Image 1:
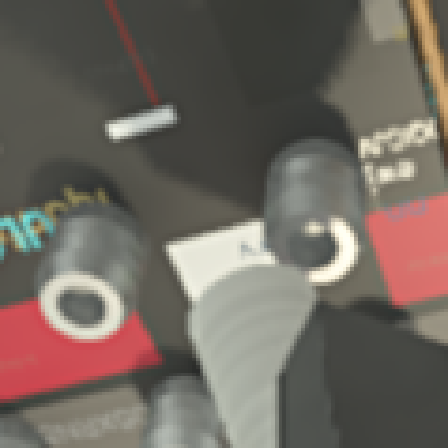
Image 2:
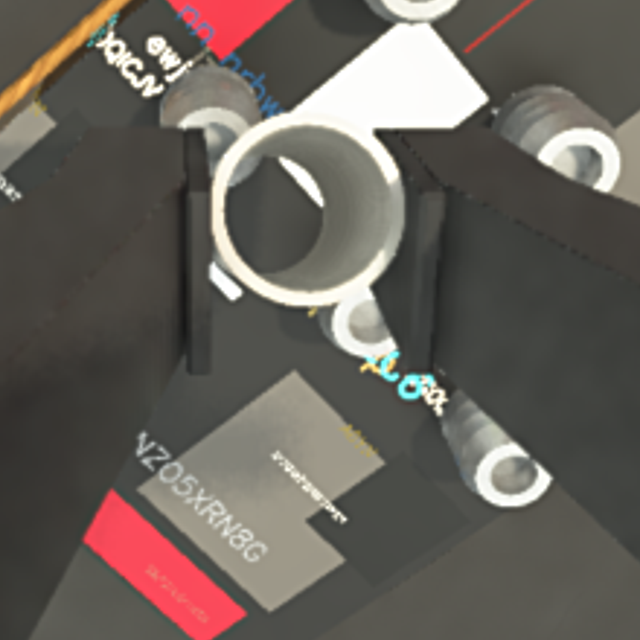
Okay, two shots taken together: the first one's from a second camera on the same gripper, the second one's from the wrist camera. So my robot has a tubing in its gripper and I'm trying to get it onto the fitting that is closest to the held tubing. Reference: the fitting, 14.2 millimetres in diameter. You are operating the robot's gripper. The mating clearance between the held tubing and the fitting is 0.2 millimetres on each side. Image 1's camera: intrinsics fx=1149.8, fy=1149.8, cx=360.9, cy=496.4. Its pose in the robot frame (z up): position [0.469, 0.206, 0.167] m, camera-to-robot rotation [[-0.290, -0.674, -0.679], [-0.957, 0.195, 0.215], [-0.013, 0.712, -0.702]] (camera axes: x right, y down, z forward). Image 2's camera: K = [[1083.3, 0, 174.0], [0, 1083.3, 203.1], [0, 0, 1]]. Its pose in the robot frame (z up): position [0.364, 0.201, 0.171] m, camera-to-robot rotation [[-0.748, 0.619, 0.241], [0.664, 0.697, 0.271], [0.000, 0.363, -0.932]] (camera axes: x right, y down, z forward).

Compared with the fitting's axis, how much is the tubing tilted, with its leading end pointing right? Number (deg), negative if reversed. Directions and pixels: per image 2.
-4
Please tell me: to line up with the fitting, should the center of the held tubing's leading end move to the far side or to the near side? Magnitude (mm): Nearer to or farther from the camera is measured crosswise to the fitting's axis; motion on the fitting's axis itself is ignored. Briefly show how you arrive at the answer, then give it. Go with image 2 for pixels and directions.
Image 2: leading end at (264, 214), fitting at (213, 148)
Image 1: leading end at (252, 311), fitting at (313, 248)
Let g be the gap along the axis, d the offset away from image 2's camera, and s the offset to the right in image 2
s ≈ 5.1 mm
In image 2 it looks 8.8 mm out along the axis: 0.32 g + 0.95 d - 0.05 s = 8.8
In image 1 it looks 8.6 mm out along the axis: 0.55 g - 0.14 d + 0.82 s = 8.6
Solving: g = 9.6 mm, d = 6.3 mm
Answer: near side, 6.3 mm
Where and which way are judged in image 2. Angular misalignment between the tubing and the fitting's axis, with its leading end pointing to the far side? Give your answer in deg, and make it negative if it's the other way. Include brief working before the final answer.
Leading end at (264, 214)
30 mm back along its center line: (293, 210)
If it were straight, that would be at (288, 329)
The difference has a component of 106.1 px to the near side
At about 9.36 px/mm, that's 106.1 / 9.36 = 11.3 mm
Its tail end leans asin(11.3 / 30) = 22° that way, so its leading end points to the far side
Answer: 22
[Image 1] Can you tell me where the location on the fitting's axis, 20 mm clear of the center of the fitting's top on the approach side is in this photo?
(306, 341)
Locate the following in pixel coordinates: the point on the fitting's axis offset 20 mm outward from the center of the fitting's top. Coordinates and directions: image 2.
(218, 204)
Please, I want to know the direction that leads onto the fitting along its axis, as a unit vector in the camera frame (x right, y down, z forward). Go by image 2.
[0.00, -0.36, 0.93]
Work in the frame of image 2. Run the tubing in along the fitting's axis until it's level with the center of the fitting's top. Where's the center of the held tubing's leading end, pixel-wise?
(258, 187)
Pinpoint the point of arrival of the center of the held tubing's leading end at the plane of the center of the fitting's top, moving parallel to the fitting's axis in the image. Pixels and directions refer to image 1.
(258, 268)
